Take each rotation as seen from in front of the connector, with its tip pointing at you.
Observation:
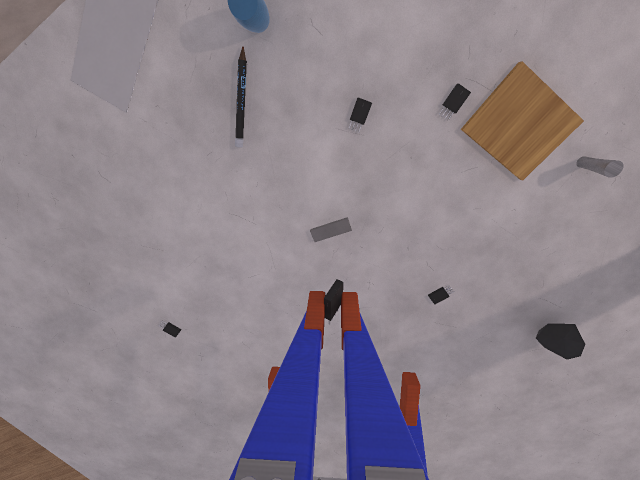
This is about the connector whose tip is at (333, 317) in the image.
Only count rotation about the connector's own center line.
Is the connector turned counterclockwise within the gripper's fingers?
Yes
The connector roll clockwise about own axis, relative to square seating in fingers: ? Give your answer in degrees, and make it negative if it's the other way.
-27
